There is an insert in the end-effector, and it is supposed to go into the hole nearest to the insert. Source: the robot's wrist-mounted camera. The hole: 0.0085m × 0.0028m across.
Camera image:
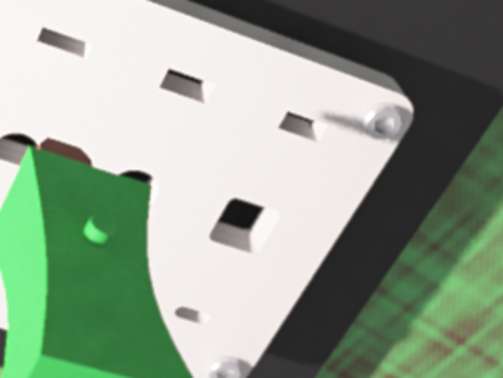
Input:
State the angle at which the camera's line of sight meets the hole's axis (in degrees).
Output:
26°
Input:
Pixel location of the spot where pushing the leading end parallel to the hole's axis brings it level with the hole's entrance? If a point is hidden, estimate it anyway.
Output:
(61, 50)
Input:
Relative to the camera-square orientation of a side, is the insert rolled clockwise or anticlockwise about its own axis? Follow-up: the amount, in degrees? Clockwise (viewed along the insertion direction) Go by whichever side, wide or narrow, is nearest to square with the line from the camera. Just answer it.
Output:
clockwise, 28°
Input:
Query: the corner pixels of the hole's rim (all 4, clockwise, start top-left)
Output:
(42, 26), (91, 44), (85, 58), (36, 41)
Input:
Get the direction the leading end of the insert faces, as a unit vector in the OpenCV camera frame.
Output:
[-0.09, -0.45, 0.89]
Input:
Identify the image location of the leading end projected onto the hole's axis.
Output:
(65, 136)
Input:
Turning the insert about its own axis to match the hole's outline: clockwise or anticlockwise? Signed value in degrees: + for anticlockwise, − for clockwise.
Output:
2
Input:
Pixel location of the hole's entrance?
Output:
(64, 42)
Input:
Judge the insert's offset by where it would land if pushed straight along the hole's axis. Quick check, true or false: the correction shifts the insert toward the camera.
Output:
True
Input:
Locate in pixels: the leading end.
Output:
(62, 145)
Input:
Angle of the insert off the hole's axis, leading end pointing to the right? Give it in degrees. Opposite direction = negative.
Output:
-3
